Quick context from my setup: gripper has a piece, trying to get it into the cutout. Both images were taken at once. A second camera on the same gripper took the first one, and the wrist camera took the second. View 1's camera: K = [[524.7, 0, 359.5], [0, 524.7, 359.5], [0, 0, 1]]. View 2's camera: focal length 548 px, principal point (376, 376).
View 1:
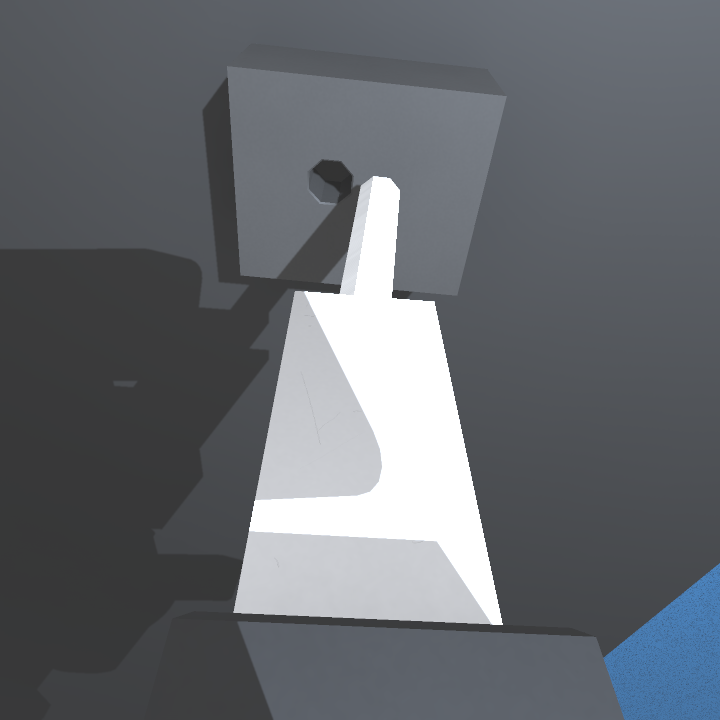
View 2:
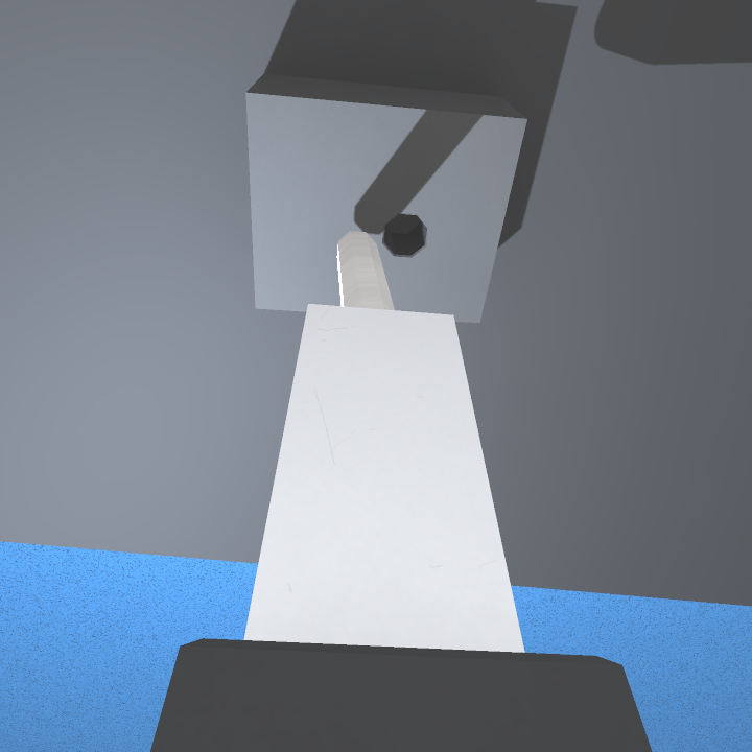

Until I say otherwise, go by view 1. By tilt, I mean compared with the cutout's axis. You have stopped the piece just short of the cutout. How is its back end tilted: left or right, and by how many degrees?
Left, 3.0°
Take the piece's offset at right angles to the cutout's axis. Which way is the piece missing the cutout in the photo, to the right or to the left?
It's missing it to the right.
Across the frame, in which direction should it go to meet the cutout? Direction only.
left
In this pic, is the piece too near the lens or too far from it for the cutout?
Too near
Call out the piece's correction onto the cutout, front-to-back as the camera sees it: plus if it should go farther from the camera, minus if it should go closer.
+1.6 mm
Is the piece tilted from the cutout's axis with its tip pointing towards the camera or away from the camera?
Towards
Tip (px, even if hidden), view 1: (379, 194)
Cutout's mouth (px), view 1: (330, 183)
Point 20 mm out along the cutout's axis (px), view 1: (323, 215)
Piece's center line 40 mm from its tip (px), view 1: (366, 287)
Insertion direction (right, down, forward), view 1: [0.03, -0.64, 0.77]
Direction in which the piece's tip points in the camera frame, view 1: [0.09, -0.69, 0.72]
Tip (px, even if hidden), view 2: (356, 249)
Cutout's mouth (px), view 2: (405, 235)
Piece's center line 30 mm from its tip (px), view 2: (365, 298)
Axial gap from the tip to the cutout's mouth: 8.0 mm
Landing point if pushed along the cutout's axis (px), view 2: (356, 237)
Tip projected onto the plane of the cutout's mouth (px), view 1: (379, 182)
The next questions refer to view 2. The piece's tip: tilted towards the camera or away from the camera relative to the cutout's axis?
Away
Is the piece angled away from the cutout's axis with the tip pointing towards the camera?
No
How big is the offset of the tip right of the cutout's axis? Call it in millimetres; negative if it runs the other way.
-13.0
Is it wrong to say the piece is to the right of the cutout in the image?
Yes
